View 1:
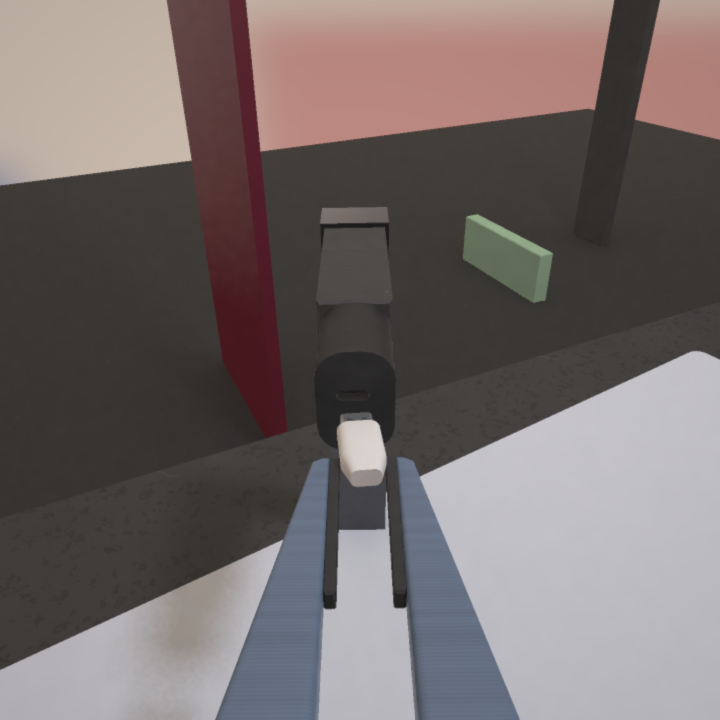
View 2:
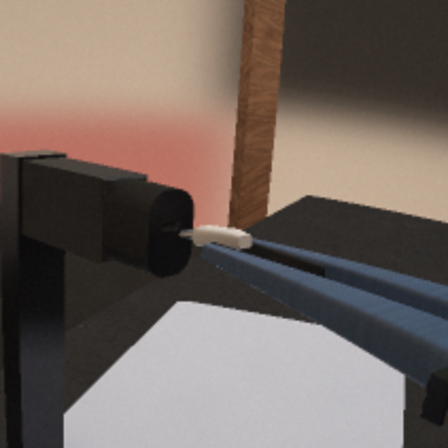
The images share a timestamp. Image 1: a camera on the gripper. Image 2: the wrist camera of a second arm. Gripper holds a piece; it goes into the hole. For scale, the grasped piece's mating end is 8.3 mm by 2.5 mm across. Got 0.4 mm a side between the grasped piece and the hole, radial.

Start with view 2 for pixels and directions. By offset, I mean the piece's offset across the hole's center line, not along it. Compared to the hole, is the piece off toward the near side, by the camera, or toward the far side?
Toward the far side, 1 mm.
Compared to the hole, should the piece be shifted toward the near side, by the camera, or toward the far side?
Toward the near side, 1 mm.
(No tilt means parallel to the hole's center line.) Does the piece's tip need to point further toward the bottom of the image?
No
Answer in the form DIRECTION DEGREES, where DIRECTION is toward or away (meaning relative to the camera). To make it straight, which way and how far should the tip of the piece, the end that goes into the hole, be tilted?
away 3
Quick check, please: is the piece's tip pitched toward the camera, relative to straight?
Yes
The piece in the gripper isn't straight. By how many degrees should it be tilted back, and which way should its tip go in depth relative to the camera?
3°, tip away from the camera
